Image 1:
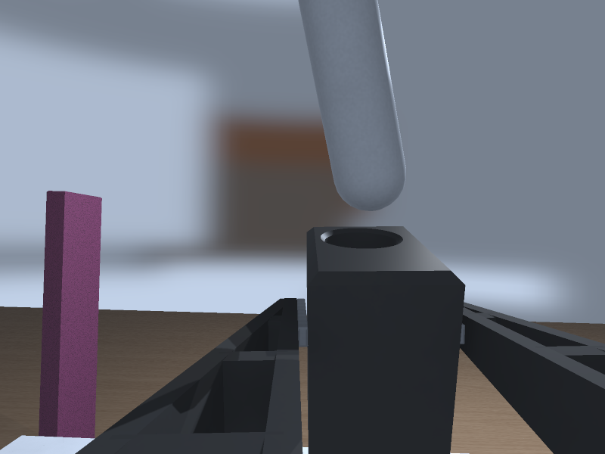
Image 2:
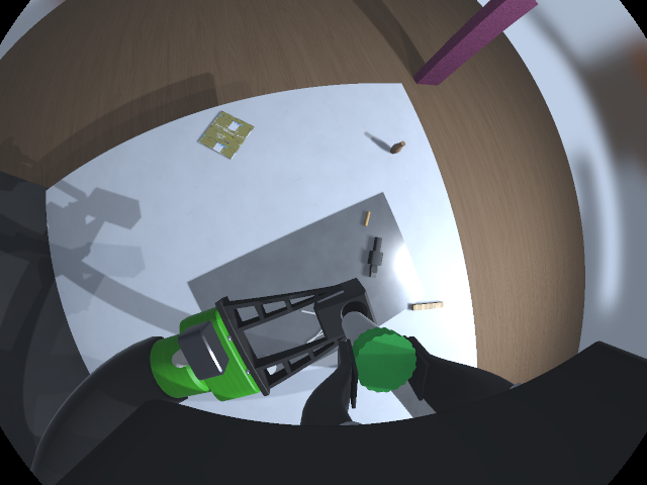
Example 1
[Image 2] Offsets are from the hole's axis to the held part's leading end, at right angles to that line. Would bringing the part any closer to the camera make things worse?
No
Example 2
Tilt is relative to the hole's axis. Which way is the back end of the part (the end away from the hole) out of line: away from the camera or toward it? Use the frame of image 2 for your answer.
Toward it
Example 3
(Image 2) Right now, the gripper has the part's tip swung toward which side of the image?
Left
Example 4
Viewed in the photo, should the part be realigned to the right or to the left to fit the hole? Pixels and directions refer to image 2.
Right
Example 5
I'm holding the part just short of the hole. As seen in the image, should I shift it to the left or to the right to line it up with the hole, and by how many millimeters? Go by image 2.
To the right, 3 mm
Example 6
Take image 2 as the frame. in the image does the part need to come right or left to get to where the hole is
right
